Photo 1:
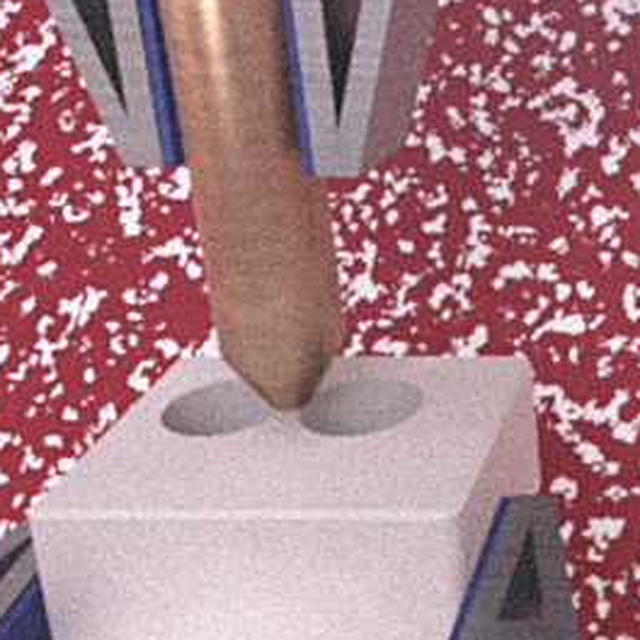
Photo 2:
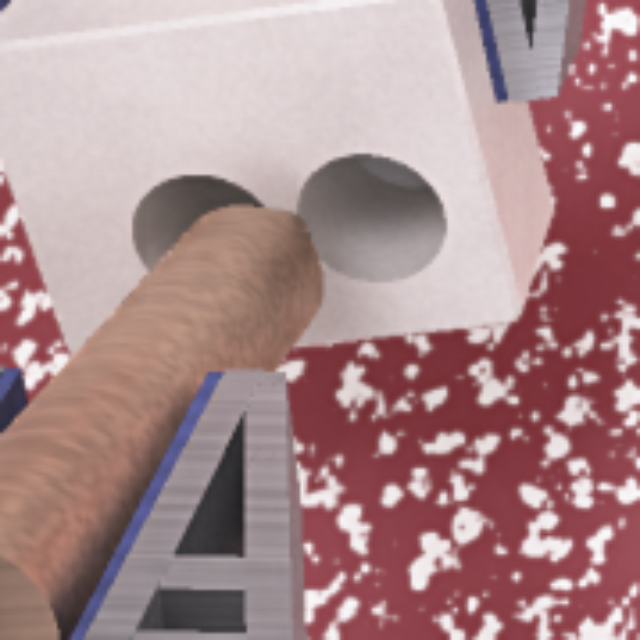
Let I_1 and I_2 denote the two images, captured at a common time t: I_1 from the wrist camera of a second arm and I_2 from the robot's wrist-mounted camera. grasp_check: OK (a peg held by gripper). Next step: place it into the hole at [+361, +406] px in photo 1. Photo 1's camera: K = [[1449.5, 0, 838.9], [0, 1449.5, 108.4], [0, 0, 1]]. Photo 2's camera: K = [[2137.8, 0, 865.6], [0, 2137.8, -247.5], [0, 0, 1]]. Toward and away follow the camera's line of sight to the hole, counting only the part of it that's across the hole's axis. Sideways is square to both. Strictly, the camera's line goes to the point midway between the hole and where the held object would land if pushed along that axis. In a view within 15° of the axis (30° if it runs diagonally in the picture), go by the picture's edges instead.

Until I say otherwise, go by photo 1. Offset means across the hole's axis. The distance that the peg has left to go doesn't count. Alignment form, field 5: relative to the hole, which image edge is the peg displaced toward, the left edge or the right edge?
Left edge

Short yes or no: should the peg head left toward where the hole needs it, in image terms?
No

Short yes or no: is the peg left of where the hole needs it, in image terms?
Yes

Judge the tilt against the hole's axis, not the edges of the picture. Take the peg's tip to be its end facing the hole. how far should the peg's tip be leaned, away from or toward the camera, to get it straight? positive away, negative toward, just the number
-8°

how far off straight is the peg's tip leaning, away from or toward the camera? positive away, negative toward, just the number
+8°
